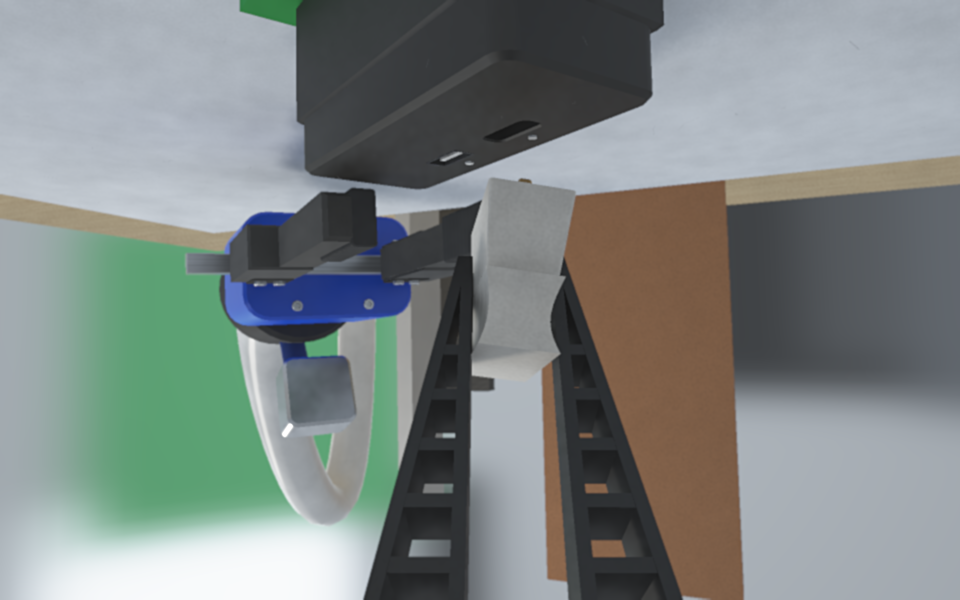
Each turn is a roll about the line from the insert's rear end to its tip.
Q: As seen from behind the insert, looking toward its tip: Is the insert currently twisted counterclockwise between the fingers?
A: No
